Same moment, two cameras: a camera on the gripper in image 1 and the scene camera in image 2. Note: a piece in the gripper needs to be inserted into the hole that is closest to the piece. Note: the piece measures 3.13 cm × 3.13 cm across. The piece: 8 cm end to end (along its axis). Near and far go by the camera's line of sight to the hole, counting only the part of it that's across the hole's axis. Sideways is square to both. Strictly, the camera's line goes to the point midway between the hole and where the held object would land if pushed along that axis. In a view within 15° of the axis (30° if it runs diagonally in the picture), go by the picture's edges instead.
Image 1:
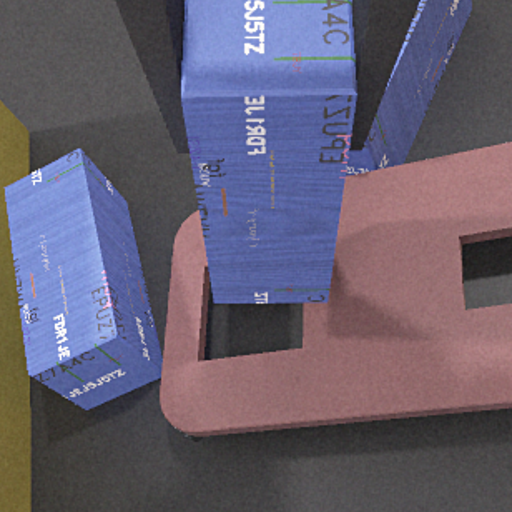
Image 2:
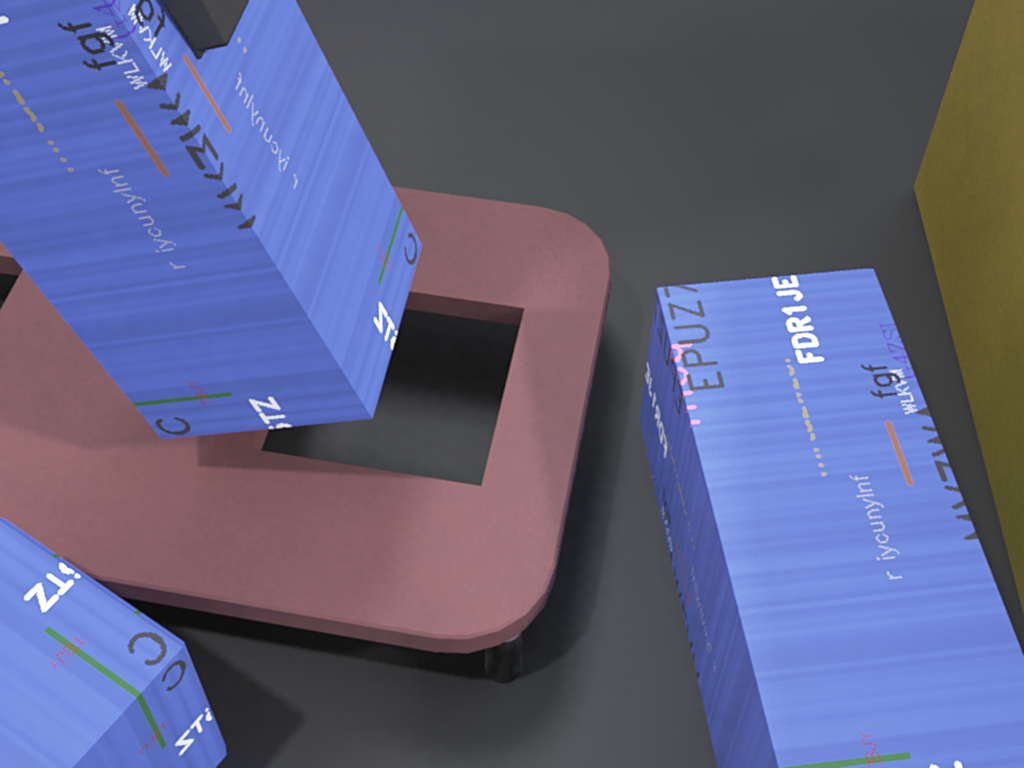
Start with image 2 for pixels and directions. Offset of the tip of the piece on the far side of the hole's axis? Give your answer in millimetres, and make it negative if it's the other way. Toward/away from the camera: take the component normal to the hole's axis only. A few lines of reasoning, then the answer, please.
Image 2: lower end at [297, 343], hole at [393, 375]
Image 1: lower end at [270, 255], hole at [251, 304]
Let g be the gap along the axis, d the offset away from image 2's camera, and s the offset to the right in image 2
s ≈ -12.7 mm
In image 2 it looks 5.7 mm out along the axis: 0.62 g + 0.78 d + 0.04 s = 5.7
In image 1 it looks 7.6 mm out along the axis: 0.59 g - 0.78 d + 0.19 s = 7.6
Solving: g = 13.4 mm, d = -2.7 mm
Answer: -2.7
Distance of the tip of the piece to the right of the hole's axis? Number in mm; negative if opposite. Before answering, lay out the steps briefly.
Lower end at [297, 343], hole at [393, 375]
Gap along the axis ≈ 13.4 mm
Pushed straight in, it lands at [308, 402]
Its miss has a component of 87.8 px left
Scale that way ≈ 6.91 px/mm
Offset = 87.8 / 6.91 = 12.7 mm
Answer: -12.7
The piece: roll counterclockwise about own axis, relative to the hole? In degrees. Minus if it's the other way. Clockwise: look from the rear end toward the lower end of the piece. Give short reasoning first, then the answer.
Across its lower end, its midline runs from [204, 354] to [395, 331]
Matched to the hole, that would run from [205, 351] to [394, 334]
So it's rolled about 2° counterclockwise
Answer: 2
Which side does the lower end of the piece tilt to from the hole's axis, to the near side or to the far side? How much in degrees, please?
near side, 9 deg
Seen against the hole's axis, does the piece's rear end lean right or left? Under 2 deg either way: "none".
left
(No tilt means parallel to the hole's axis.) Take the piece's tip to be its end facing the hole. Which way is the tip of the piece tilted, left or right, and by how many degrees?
Right, 18 degrees
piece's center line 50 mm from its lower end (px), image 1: [269, 134]
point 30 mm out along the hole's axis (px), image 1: [209, 252]
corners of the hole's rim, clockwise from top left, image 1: [204, 266], [304, 248], [302, 347], [197, 361]
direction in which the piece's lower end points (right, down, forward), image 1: [0.02, 0.35, 0.94]
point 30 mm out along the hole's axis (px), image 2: [378, 232]
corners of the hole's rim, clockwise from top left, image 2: [315, 277], [524, 308], [481, 486], [250, 448]
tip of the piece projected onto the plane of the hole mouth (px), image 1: [285, 278]
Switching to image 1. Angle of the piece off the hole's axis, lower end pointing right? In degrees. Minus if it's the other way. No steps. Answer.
-16
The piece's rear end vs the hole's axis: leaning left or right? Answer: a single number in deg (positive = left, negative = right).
-16
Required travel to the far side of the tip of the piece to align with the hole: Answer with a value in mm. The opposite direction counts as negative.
-0.2
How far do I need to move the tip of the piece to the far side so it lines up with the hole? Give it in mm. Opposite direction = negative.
-0.2
